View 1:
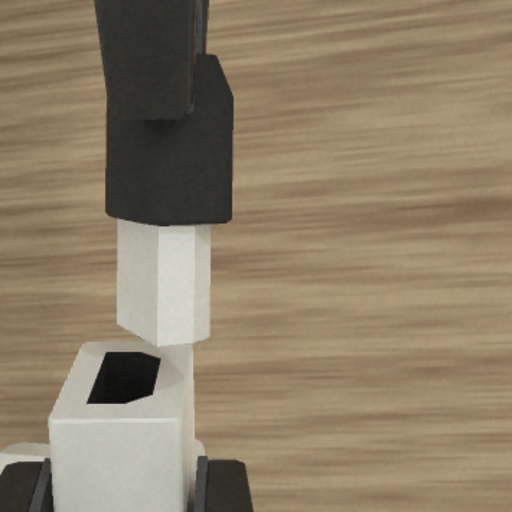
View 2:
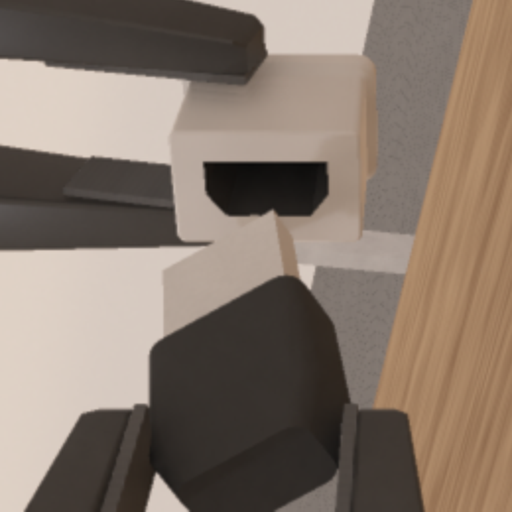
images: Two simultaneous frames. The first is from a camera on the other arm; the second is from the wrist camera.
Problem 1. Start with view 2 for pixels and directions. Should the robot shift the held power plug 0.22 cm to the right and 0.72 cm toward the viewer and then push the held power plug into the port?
Not yet. Swing the held power plug's rear end 11.6° to the left, pivoting on its leading end. Turn it 26.8° clockwise, as seen from its rear end. Then make that move, and guide it straight in.
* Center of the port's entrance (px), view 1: (126, 376)
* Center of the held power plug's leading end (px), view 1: (164, 333)
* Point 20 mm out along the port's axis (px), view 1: (121, 252)
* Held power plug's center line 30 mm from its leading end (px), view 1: (167, 131)
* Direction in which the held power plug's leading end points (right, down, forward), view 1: [-0.01, 1.00, 0.01]
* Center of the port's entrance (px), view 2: (267, 188)
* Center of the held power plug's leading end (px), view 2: (234, 260)
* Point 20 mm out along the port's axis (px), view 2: (249, 271)
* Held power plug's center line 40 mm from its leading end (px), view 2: (257, 476)
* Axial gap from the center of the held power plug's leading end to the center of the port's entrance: 0.87 cm
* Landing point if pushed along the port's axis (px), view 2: (242, 226)
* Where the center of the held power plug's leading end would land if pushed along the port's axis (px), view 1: (166, 387)
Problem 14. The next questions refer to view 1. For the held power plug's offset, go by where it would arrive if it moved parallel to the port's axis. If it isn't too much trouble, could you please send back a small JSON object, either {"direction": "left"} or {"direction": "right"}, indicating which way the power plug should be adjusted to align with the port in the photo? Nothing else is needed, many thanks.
{"direction": "left"}
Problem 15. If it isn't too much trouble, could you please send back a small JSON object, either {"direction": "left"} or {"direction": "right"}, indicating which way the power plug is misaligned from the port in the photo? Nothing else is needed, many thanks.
{"direction": "right"}
